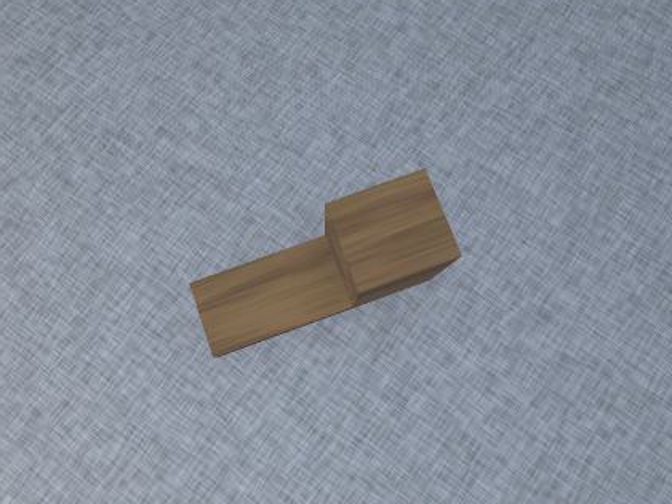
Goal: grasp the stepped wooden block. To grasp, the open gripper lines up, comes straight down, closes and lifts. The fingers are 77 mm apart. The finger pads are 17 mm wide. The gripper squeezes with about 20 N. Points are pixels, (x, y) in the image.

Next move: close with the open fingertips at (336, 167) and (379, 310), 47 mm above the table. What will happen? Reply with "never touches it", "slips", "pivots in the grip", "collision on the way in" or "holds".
holds
